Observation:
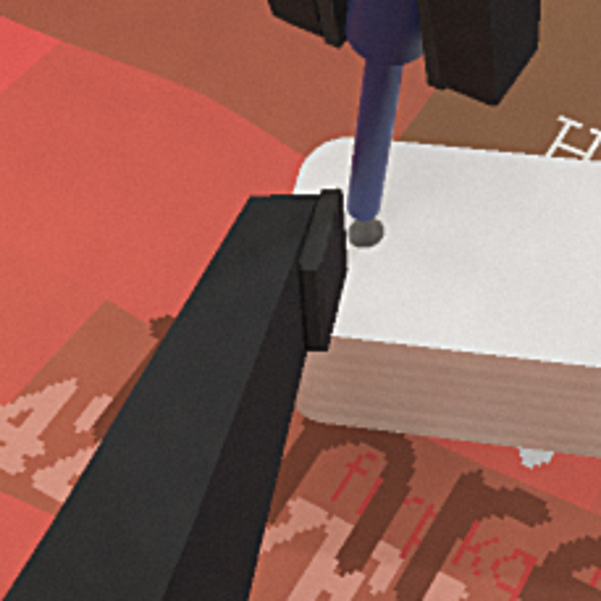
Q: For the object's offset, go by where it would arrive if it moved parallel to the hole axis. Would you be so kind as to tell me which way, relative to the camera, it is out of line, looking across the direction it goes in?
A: Away from the camera

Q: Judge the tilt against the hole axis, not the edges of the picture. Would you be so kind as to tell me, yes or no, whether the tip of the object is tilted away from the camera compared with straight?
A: Yes

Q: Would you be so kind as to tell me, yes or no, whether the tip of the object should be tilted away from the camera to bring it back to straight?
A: No

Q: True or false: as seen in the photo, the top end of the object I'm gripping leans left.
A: False

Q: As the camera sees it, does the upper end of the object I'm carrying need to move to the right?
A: No
